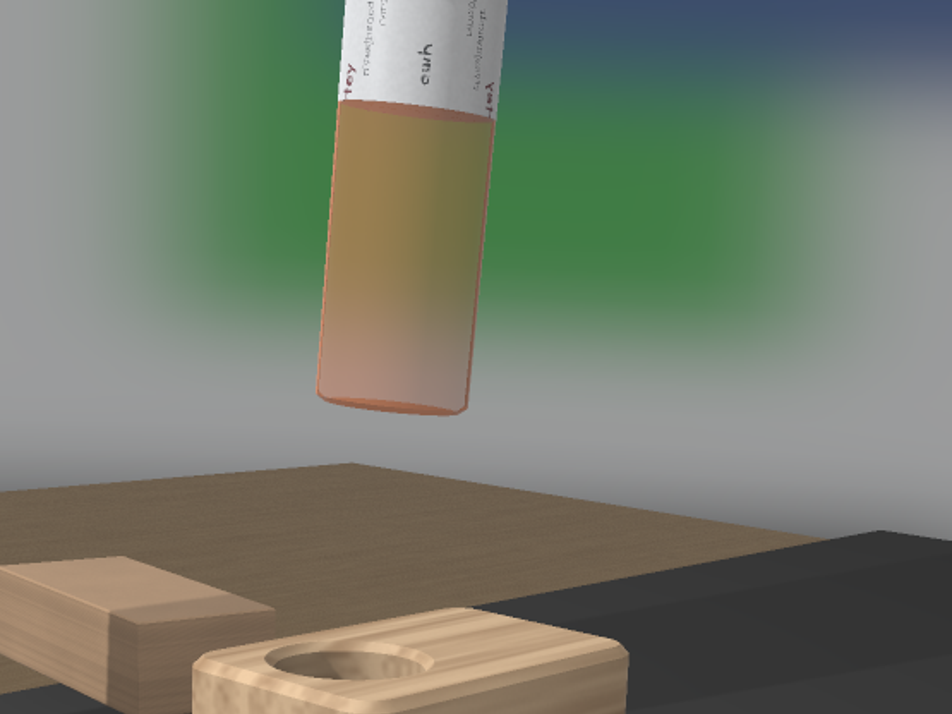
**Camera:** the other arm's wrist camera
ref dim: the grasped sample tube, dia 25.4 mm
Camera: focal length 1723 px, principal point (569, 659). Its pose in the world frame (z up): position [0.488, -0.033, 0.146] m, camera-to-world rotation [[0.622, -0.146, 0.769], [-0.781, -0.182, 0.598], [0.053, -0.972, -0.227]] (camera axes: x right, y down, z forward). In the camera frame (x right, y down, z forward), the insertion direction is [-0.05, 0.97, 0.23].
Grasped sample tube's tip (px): (391, 406)
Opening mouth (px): (349, 659)
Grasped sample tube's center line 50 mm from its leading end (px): (418, 93)
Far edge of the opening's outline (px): (351, 642)
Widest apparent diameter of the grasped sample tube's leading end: 137 px
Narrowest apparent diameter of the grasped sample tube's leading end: 12 px
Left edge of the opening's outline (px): (273, 657)
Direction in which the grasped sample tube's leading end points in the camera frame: [-0.11, 0.97, 0.22]
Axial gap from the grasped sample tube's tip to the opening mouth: 4.4 cm
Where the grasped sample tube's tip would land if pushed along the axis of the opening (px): (383, 664)
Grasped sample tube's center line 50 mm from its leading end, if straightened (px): (400, 92)

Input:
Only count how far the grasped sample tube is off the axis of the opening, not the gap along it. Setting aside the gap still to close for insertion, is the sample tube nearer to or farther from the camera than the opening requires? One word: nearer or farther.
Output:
nearer

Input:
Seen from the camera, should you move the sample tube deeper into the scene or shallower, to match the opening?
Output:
Deeper

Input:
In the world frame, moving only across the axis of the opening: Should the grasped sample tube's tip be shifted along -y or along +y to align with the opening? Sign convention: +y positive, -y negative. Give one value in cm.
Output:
0.7

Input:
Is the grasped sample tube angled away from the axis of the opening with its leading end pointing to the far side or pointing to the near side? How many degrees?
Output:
0 deg

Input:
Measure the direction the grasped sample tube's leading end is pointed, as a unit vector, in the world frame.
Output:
[-0.04, 0.04, -1.00]

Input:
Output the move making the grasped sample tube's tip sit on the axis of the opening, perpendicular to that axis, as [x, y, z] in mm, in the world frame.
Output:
[-1.8, 6.5, 0.0]

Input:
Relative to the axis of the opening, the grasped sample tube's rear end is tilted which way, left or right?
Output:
Right

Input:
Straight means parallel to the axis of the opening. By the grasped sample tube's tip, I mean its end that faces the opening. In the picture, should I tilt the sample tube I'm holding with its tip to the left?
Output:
No

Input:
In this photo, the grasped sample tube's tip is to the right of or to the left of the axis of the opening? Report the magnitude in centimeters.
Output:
Right, 0.6 cm

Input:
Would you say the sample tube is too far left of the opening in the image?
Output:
No
